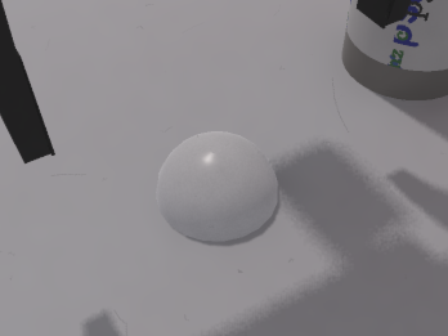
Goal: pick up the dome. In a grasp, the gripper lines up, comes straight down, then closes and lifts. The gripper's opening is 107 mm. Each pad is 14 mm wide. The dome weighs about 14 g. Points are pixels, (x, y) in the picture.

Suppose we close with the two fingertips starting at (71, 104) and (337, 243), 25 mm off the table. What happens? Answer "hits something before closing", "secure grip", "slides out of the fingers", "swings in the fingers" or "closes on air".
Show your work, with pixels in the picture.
Way in: clear.
Between the pads: nothing. They close 4 mm short of it.
Answer: closes on air
